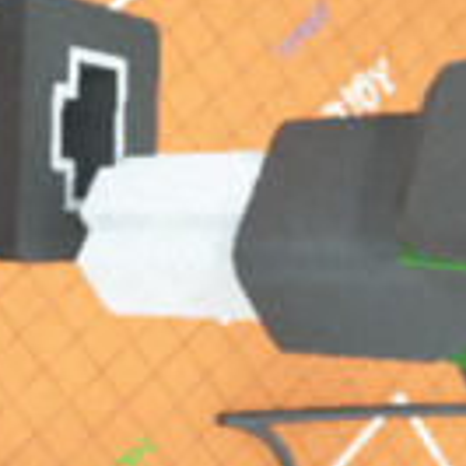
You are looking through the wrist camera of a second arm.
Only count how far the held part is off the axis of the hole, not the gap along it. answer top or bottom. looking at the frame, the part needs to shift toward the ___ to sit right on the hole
top
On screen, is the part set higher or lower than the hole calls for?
lower
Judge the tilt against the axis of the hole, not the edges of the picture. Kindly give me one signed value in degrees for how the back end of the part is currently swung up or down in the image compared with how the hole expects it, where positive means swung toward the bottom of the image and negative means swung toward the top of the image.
-3°
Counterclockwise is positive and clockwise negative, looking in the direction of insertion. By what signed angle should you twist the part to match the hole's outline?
+40°
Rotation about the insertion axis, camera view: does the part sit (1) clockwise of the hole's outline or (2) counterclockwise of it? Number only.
1
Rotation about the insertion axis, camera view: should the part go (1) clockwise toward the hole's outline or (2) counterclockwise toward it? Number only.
2
